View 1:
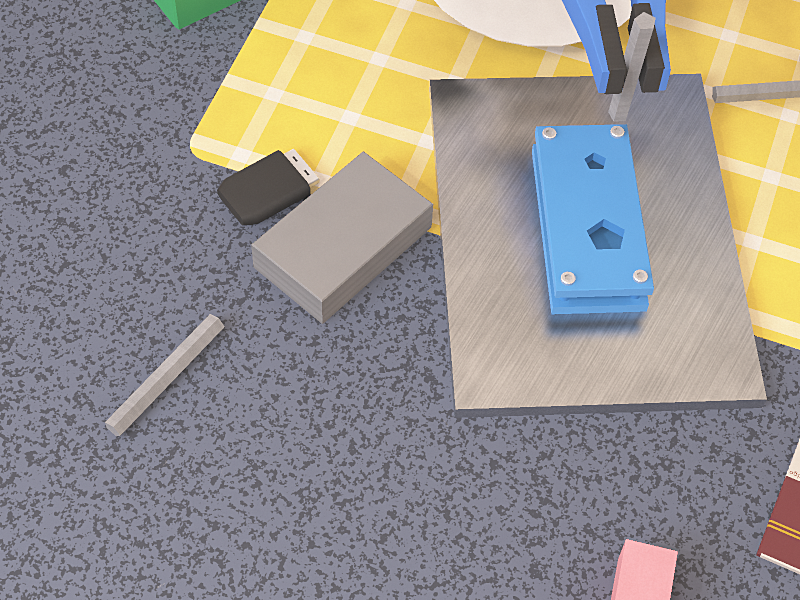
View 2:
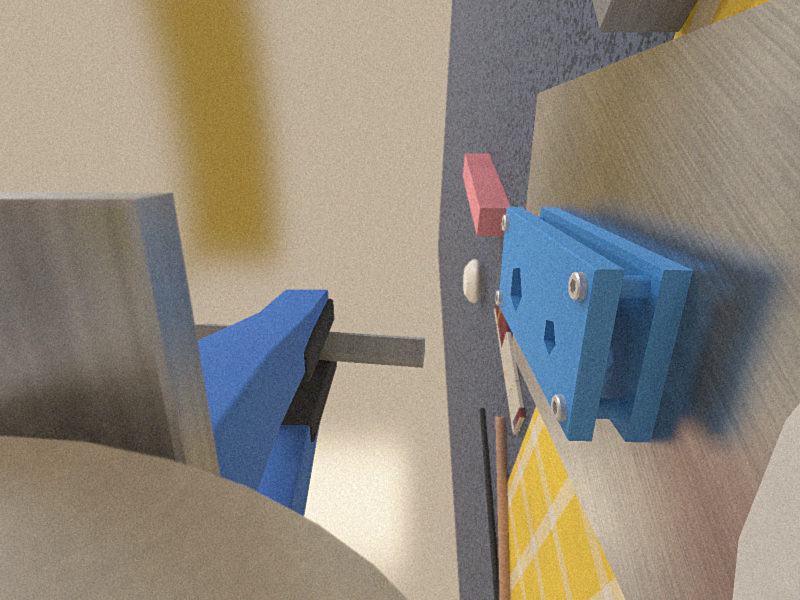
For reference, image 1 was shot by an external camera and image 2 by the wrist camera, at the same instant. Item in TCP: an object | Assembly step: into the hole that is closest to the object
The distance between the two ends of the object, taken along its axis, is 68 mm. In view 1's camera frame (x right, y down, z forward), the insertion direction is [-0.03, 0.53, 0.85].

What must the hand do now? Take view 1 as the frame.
Swing the object's tail end 6° away from the camera, pivoting on its tip. Shift the object 5.2 mm left and 1.4 mm towards the camera. Then guide it straight in.
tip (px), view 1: (618, 114)
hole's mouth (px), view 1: (595, 161)
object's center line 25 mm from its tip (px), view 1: (627, 81)
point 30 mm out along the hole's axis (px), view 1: (604, 119)
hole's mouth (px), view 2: (549, 336)
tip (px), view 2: (423, 351)
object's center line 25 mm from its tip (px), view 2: (337, 345)
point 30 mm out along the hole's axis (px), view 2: (439, 334)
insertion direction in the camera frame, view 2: [1.00, 0.01, -0.03]
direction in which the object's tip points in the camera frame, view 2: [0.99, 0.05, -0.13]
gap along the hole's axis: 34.1 mm
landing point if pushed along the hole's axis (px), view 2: (546, 353)
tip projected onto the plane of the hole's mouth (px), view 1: (607, 161)
